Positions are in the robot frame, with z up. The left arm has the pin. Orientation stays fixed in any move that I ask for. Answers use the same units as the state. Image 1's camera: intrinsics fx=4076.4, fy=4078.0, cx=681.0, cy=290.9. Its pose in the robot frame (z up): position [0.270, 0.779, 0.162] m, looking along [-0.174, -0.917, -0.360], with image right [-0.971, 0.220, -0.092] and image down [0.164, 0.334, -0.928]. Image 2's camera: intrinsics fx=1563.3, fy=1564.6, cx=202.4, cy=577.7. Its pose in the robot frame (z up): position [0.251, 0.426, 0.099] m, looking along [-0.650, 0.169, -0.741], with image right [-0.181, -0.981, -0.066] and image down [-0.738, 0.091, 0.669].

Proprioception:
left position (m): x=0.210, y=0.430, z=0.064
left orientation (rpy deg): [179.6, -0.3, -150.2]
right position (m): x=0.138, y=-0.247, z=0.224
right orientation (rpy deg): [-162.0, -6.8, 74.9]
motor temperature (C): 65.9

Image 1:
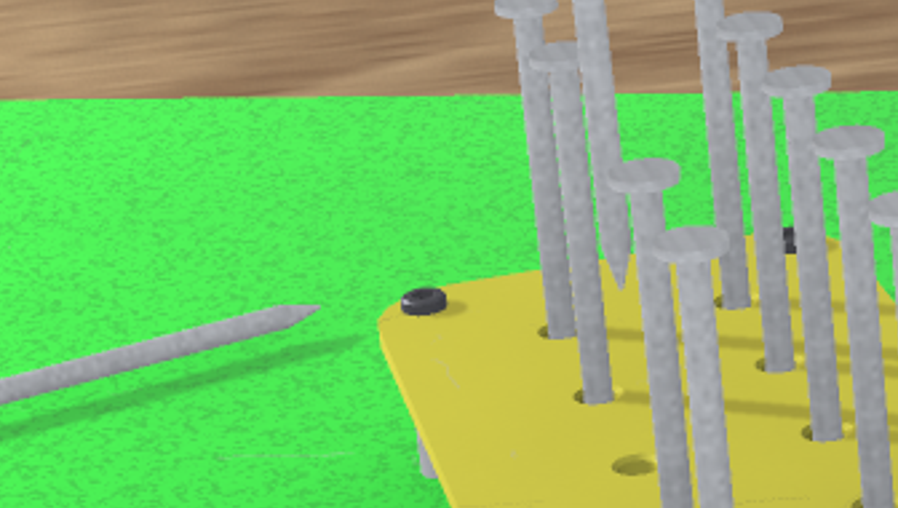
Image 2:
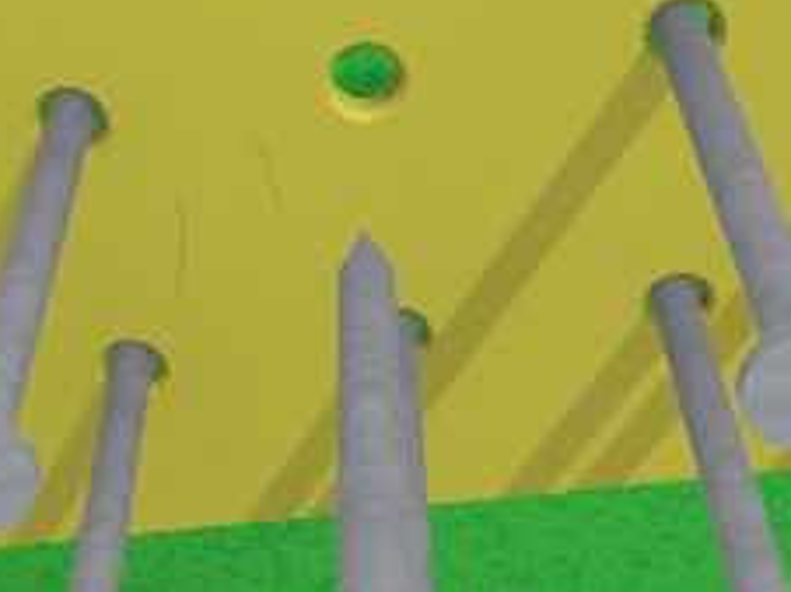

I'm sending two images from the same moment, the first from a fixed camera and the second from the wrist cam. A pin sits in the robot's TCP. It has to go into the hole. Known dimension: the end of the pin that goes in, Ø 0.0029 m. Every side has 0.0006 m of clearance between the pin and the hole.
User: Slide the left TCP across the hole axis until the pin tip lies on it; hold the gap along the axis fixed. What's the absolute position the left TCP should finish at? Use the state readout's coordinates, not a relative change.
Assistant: x=0.210, y=0.430, z=0.064
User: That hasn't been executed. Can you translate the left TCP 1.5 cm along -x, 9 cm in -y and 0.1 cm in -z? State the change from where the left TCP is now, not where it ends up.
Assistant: x=-0.015, y=-0.090, z=-0.001
